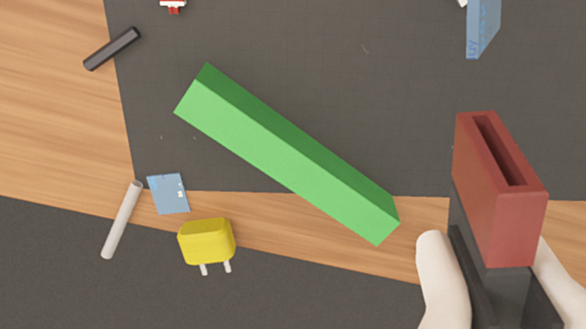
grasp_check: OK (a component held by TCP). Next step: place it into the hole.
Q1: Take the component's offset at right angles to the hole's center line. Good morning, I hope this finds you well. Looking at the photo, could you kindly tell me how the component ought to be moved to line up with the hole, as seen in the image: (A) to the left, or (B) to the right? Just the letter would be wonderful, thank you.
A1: B
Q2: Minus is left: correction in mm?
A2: 4.2 mm
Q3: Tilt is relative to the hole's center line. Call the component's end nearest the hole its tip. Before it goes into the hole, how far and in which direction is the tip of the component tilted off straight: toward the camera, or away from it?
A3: 3° toward the camera
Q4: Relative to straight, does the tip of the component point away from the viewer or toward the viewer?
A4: toward
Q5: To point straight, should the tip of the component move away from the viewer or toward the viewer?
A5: away
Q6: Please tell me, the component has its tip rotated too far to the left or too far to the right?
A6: Too far to the right.
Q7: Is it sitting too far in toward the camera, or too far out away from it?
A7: Too far out away from it
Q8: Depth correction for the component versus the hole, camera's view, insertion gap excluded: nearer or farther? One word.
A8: nearer
